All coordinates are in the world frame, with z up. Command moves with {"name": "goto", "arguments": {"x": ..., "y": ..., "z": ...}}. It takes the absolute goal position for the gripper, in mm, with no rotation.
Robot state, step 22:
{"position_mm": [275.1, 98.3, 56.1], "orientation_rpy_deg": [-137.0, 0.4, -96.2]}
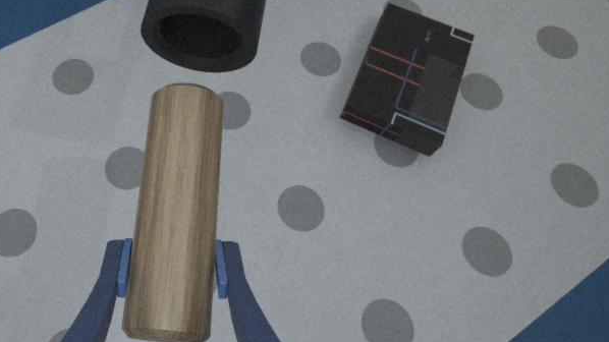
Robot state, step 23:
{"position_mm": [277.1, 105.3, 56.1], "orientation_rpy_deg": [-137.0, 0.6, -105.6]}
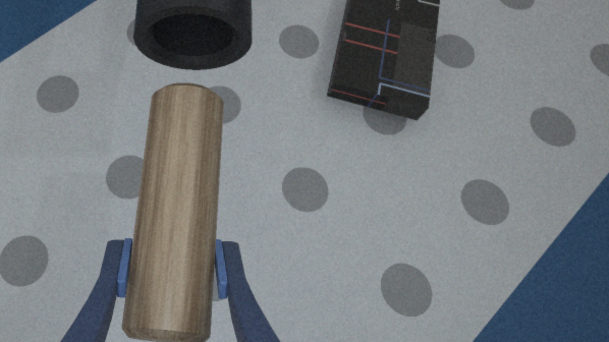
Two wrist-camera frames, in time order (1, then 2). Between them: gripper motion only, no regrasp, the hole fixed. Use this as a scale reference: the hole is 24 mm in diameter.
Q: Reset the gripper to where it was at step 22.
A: {"name": "goto", "arguments": {"x": 275.1, "y": 98.3, "z": 56.1}}
